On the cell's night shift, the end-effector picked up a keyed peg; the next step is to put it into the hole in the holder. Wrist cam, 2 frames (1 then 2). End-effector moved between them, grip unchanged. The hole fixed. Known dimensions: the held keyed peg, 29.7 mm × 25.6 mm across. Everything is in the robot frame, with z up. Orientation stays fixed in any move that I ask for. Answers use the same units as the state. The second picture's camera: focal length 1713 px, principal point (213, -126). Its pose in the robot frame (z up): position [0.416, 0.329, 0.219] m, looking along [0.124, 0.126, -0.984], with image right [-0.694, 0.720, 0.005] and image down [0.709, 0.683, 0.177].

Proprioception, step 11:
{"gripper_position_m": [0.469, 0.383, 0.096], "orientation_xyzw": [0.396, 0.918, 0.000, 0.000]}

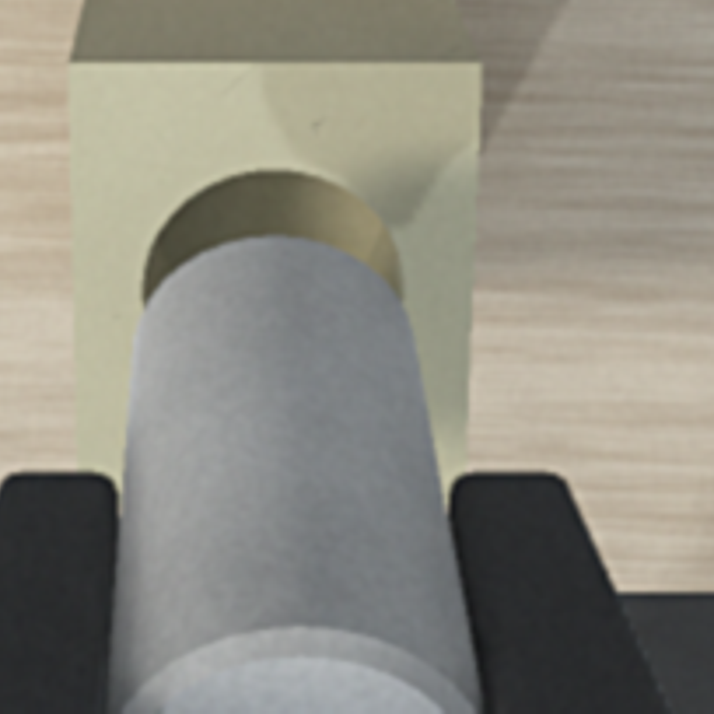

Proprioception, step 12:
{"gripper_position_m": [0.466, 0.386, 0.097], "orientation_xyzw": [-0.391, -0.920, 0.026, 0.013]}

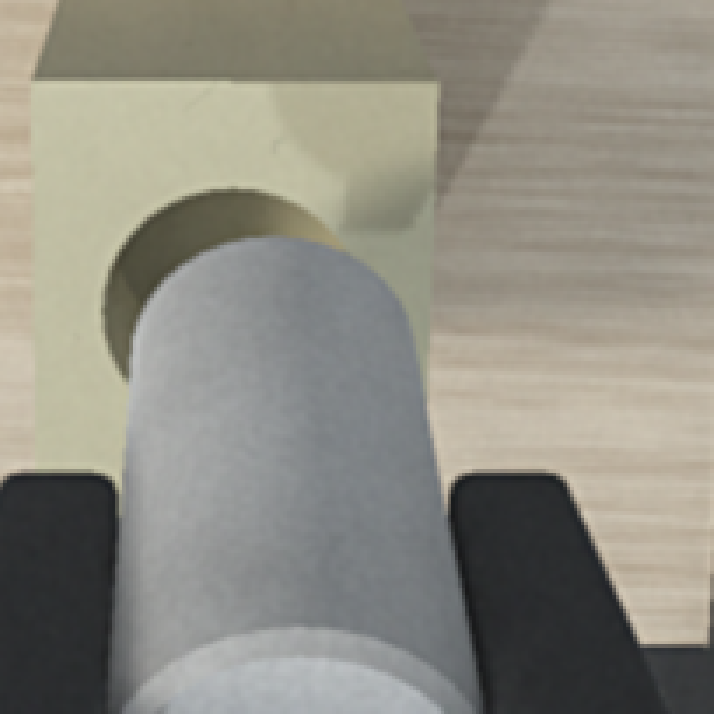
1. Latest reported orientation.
[-0.391, -0.920, 0.026, 0.013]
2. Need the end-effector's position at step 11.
[0.469, 0.383, 0.096]
